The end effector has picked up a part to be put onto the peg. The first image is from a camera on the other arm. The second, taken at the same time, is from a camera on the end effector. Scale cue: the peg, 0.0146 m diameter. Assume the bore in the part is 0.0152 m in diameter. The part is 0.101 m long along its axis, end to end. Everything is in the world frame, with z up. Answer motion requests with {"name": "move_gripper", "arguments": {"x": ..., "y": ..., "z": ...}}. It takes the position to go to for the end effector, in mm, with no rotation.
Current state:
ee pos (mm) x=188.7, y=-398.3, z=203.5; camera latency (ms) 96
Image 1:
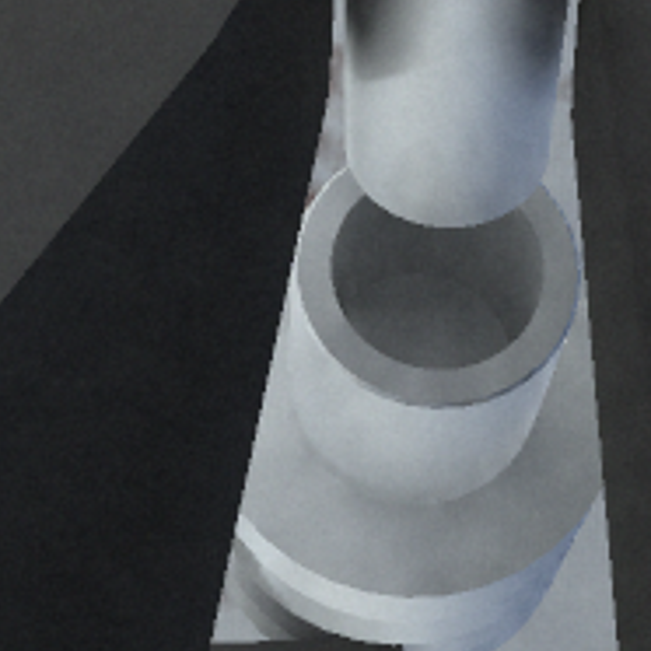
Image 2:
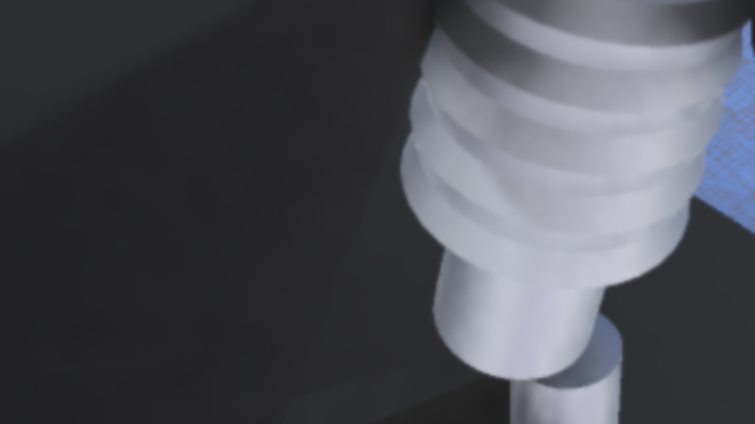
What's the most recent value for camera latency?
96 ms

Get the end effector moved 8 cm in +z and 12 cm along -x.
{"name": "move_gripper", "arguments": {"x": 68.7, "y": -398.3, "z": 283.5}}
